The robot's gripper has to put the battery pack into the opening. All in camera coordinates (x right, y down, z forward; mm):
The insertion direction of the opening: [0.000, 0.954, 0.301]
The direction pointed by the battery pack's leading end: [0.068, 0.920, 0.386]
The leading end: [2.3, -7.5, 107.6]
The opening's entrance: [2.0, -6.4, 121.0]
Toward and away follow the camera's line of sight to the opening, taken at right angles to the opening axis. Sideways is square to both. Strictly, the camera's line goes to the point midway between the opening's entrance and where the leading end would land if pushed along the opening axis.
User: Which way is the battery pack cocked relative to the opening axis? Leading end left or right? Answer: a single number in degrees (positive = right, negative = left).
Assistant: +4
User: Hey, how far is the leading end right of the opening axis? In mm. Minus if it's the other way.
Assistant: +1
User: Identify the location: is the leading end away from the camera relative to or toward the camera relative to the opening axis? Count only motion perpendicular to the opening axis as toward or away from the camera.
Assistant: Toward
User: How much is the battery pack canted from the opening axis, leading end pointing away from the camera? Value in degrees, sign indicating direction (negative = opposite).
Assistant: +5
